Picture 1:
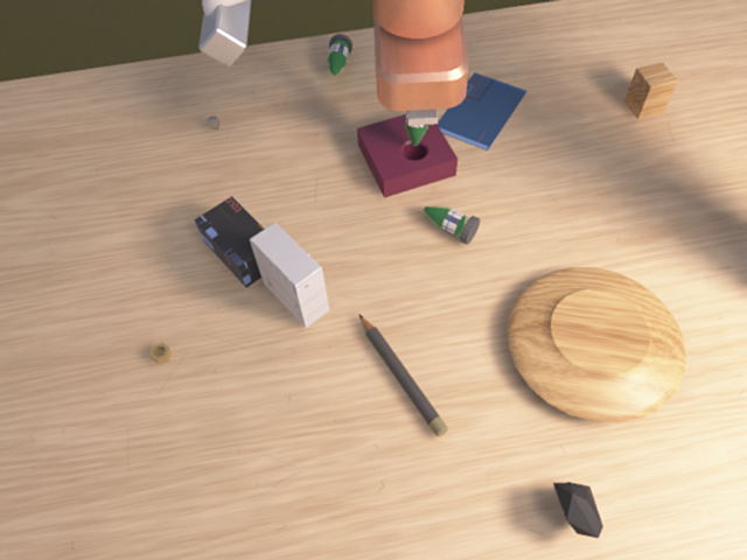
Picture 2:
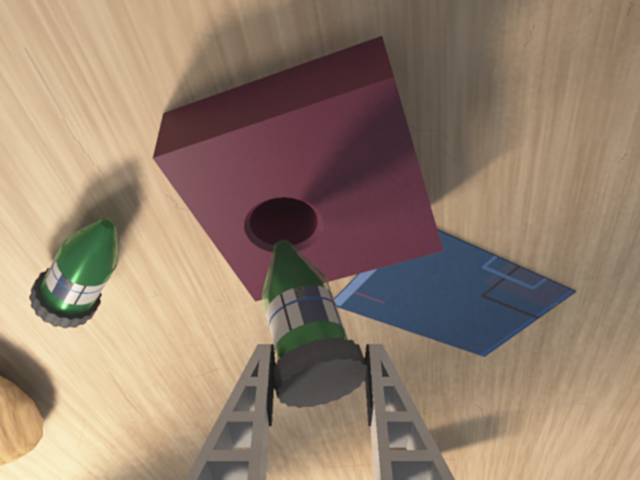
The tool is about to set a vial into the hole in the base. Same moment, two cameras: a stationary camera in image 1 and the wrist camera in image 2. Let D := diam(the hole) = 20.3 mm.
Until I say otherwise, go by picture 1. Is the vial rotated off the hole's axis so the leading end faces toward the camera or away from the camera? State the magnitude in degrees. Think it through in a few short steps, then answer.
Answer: Leading end at (414, 144)
10 mm back along its center line: (415, 133)
If it were straight, that would be at (415, 135)
The difference has a component of 1.8 px away from the camera
At about 0.89 px/mm, that's 1.8 / 0.89 = 2.0 mm
Its back end leans asin(2.0 / 10) = 12° that way, so its leading end points toward the camera
=> Toward, 12°
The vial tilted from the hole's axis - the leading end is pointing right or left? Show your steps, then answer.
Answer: Leading end at (414, 144)
10 mm back along its center line: (415, 133)
If it were straight, that would be at (415, 135)
The difference has a component of 0.6 px right
At about 1.24 px/mm, that's 0.6 / 1.24 = 0.5 mm
Its back end leans asin(0.5 / 10) = 3° that way, so its leading end points left
=> Left
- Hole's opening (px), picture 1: (414, 150)
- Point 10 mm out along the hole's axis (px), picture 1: (414, 141)
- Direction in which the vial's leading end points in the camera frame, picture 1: [-0.03, 0.70, 0.72]
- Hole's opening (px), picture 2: (283, 226)
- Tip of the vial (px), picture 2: (282, 245)
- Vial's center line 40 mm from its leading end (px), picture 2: (318, 368)
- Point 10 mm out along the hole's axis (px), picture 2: (284, 251)
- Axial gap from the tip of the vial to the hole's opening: 7.6 mm
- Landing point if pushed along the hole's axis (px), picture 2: (281, 226)
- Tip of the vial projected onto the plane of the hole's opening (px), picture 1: (414, 150)
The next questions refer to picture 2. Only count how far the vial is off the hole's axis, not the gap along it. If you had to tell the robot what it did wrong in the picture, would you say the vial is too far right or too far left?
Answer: I'd say it's too far left.
